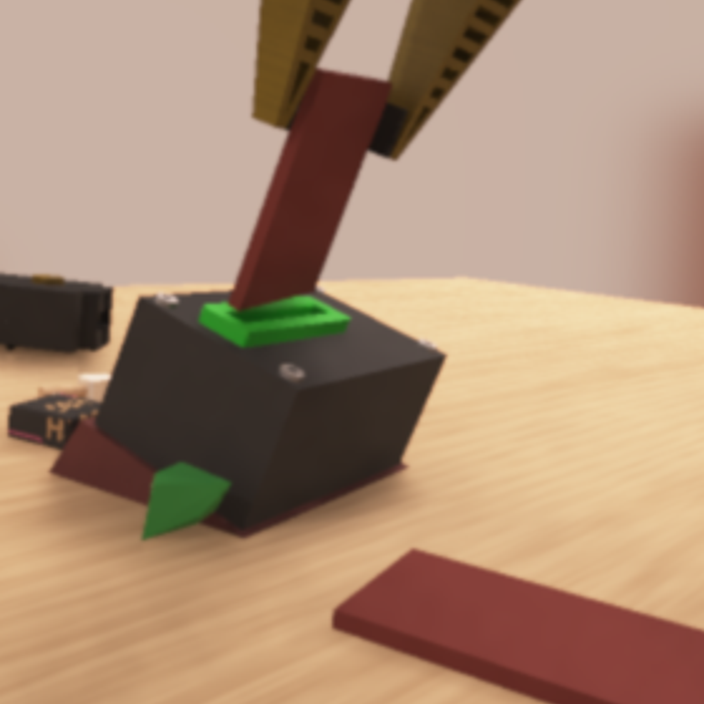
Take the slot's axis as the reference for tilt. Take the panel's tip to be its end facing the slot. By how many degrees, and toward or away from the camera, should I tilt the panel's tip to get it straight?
2 degrees, toward the camera.
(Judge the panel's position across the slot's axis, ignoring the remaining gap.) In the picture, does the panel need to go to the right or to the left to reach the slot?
It needs to go to the right.
